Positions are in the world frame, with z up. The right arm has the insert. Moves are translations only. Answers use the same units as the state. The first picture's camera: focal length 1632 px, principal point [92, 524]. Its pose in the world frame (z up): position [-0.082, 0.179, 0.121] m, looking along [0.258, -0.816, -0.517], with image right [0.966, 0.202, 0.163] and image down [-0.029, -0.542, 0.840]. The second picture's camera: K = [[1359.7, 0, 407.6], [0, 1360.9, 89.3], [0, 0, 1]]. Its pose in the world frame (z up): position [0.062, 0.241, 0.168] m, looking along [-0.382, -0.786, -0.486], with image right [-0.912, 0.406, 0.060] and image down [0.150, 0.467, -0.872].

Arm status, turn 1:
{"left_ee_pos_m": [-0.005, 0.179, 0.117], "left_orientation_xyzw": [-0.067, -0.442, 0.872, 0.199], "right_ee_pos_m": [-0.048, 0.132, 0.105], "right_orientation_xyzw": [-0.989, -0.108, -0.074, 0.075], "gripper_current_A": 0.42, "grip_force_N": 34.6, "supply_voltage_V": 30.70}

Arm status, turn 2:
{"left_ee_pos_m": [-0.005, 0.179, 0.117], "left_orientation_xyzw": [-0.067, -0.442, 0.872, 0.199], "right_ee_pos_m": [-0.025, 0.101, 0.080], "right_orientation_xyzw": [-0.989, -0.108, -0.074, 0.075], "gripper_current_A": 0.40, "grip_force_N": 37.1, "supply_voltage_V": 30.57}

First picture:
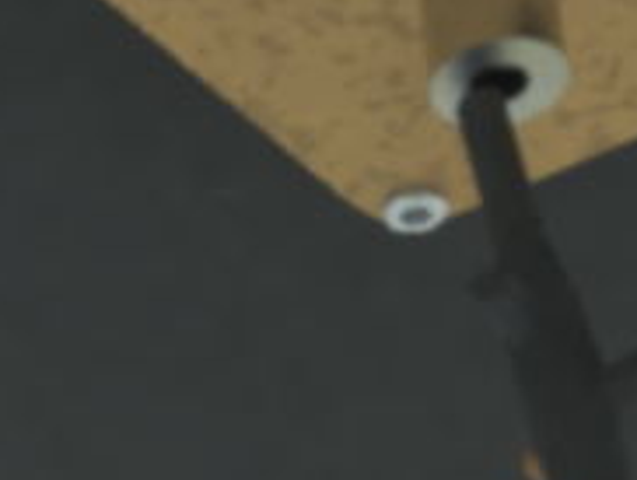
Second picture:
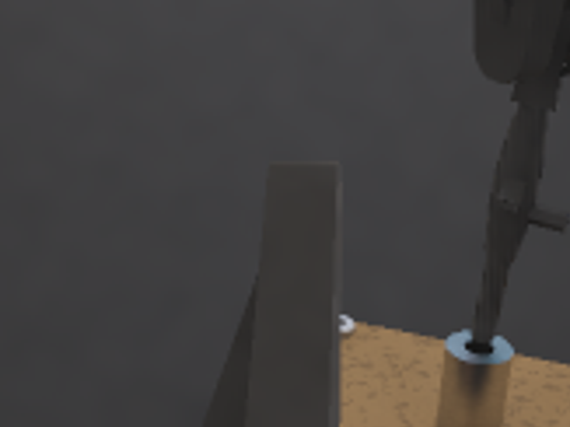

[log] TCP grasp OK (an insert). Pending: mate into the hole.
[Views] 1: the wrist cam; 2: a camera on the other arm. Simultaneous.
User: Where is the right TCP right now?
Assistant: [-0.025, 0.101, 0.080]

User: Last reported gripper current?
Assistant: 0.40 A

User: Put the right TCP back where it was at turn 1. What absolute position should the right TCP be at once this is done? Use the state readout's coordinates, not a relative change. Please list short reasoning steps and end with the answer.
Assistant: Now at [-0.025, 0.101, 0.080]
Move by [-0.023, 0.031, 0.025]
x: -0.025 - 0.023 = -0.048
y: 0.101 + 0.031 = 0.132
z: 0.080 + 0.025 = 0.105
Final answer: [-0.048, 0.132, 0.105]

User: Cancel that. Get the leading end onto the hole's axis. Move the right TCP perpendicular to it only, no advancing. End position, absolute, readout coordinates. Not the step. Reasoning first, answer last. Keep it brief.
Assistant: Now at [-0.025, 0.101, 0.080]
Move by [0.001, 0.001, 0.000]
x: -0.025 + 0.001 = -0.024
y: 0.101 + 0.001 = 0.102
z: 0.080 + 0.000 = 0.080
Final answer: [-0.024, 0.102, 0.080]
